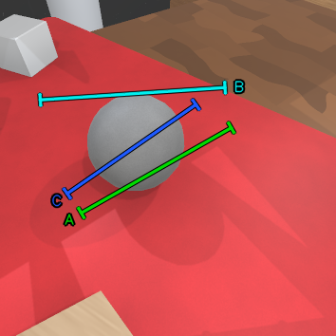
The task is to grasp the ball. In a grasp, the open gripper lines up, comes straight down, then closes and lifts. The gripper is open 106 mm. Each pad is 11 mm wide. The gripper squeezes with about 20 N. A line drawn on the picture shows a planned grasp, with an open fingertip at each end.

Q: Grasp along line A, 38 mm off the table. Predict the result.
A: It slips out as the fingers close.
